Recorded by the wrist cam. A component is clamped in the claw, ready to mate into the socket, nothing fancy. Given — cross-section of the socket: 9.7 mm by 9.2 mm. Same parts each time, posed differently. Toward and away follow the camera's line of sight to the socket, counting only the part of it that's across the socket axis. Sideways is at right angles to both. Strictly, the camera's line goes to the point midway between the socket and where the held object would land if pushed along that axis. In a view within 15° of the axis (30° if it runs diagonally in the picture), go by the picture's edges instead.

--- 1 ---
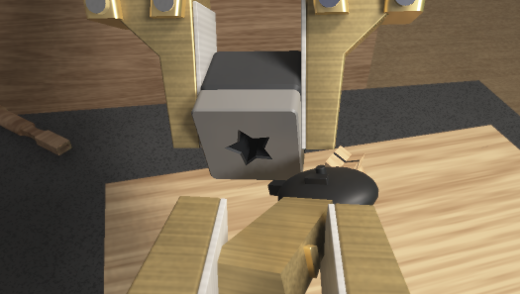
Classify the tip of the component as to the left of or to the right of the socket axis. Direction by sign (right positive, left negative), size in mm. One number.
22

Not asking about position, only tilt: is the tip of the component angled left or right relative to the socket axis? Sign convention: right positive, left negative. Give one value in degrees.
23.1

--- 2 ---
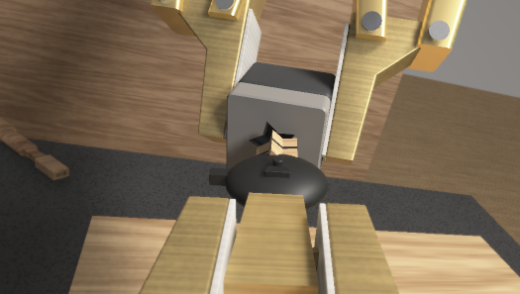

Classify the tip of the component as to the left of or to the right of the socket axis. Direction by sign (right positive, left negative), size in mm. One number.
1

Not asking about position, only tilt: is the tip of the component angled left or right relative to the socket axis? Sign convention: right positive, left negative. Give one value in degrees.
-9.8

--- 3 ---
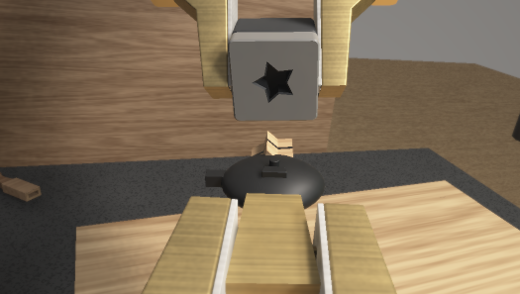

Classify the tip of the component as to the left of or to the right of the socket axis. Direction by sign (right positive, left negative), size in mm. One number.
1

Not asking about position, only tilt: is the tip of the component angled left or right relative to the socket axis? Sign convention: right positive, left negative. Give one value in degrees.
-1.1

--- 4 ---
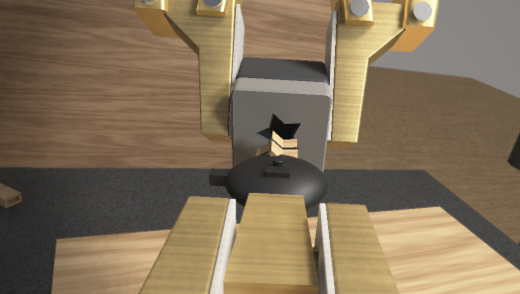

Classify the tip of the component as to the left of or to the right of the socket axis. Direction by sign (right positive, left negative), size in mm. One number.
0

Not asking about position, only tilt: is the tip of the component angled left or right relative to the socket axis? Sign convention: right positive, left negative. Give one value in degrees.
0.0

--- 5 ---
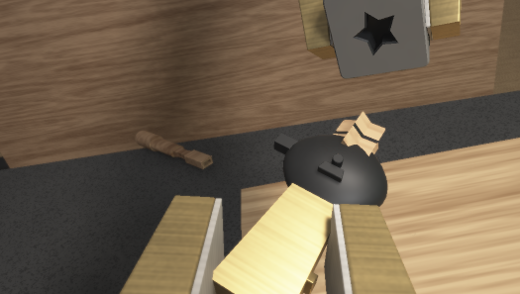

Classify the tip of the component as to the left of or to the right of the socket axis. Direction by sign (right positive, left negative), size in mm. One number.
2

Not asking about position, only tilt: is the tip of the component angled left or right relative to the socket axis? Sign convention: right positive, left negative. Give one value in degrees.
15.4

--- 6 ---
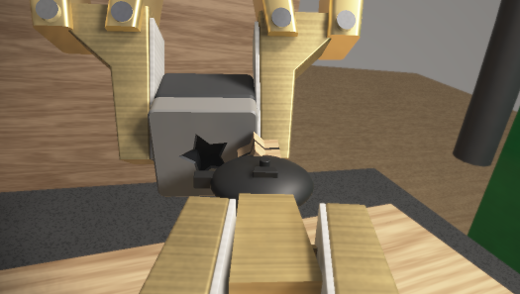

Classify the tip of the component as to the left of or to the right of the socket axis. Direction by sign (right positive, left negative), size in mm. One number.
12

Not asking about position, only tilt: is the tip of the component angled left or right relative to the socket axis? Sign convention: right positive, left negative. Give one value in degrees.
0.1

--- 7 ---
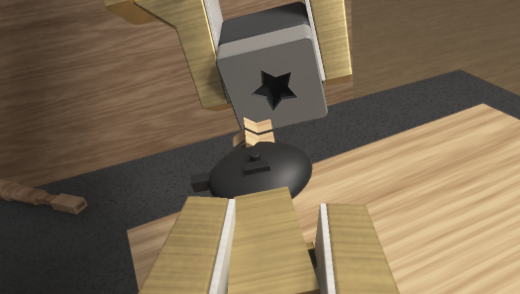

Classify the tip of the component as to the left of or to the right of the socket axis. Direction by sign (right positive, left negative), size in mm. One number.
-5

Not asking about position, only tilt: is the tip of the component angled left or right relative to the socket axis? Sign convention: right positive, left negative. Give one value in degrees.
-4.6
